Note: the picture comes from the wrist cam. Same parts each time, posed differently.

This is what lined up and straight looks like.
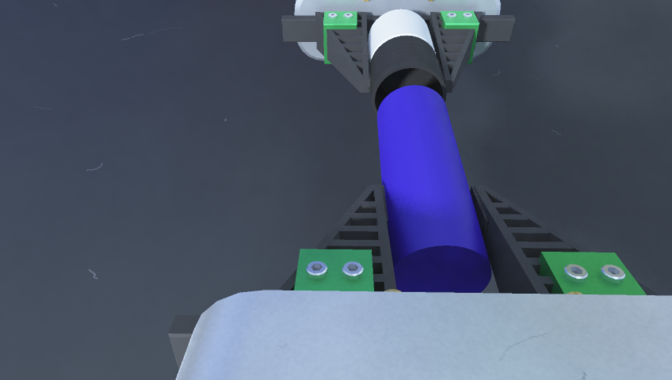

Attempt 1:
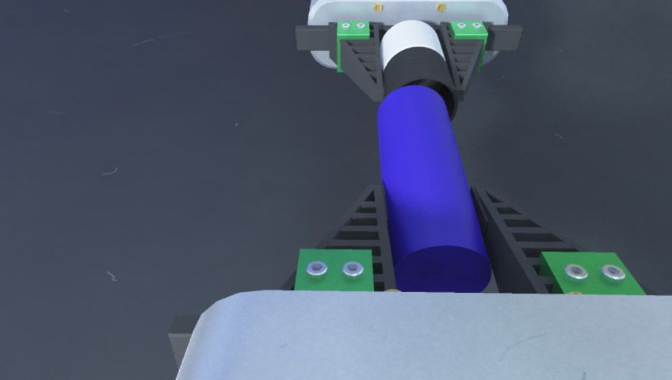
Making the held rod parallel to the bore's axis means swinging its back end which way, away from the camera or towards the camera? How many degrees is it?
0.0 degrees

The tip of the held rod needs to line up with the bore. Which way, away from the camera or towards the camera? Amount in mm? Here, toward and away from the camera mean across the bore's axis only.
Away, 8.6 mm

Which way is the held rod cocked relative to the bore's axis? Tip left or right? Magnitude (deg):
0.0 degrees

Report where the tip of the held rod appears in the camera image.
[411, 115]

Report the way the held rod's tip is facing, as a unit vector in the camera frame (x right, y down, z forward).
[0.03, -0.67, 0.74]

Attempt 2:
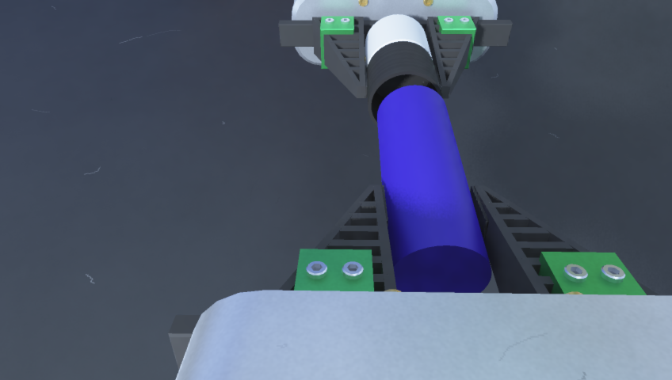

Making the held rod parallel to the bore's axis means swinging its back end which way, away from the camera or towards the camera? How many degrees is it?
0.0 degrees

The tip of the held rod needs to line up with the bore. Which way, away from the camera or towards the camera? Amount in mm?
Away, 1.5 mm

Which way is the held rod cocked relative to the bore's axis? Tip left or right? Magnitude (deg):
0.0 degrees

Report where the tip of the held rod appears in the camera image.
[411, 115]

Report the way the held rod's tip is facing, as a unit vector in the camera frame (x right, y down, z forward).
[0.03, -0.67, 0.74]

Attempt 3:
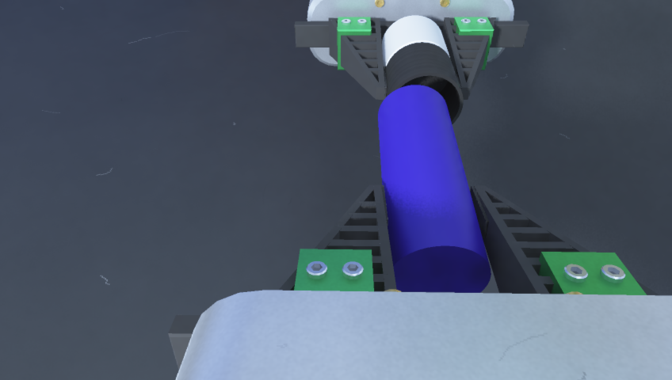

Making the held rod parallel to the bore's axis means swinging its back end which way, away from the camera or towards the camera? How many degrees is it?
Towards, 0.1 degrees

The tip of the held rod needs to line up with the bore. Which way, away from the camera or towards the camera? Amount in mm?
Away, 4.0 mm

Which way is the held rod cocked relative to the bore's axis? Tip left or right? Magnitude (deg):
Right, 0.4 degrees

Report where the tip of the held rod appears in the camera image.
[412, 115]

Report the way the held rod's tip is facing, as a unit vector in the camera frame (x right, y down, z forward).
[0.03, -0.68, 0.74]

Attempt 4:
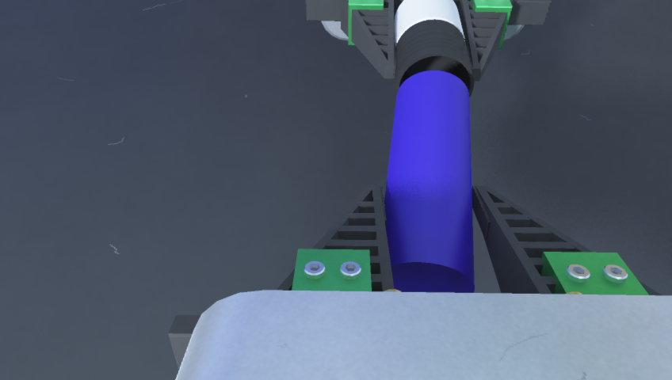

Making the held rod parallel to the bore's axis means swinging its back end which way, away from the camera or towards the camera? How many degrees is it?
Towards, 4.7 degrees

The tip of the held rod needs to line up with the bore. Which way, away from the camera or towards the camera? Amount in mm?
Away, 2.3 mm

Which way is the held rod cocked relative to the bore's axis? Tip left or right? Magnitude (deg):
Right, 6.1 degrees

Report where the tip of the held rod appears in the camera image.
[432, 99]

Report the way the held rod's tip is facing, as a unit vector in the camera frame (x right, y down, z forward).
[0.16, -0.78, 0.61]
